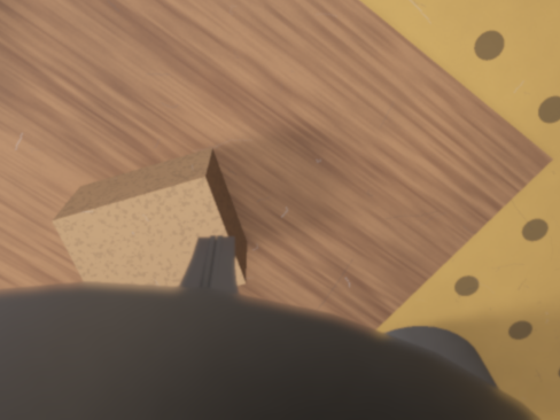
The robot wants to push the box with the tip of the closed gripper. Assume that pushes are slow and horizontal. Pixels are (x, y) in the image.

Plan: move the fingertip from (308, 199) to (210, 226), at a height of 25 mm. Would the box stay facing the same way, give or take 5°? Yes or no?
Yes
